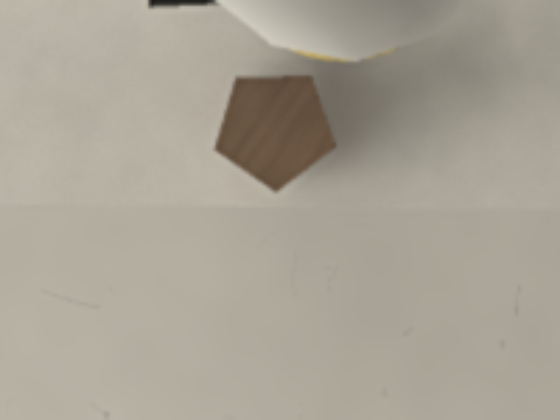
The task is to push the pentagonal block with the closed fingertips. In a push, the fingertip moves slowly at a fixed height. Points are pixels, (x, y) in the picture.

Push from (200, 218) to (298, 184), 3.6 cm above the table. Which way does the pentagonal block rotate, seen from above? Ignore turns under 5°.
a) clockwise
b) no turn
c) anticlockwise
c
